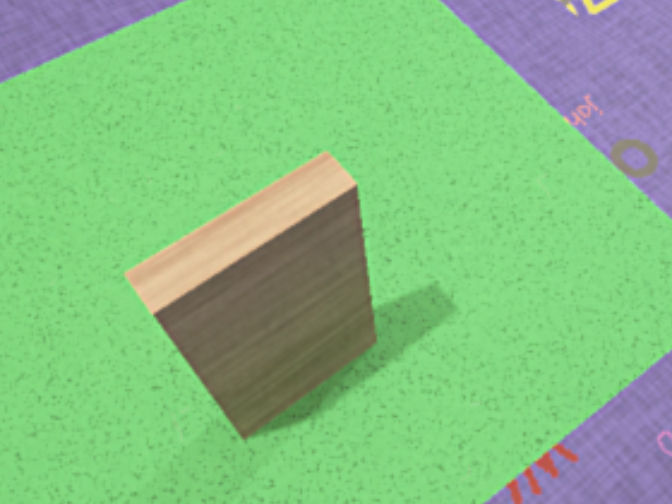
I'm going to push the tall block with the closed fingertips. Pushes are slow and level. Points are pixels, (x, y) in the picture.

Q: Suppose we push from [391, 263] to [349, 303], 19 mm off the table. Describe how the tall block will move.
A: It slides along with almost no turn.
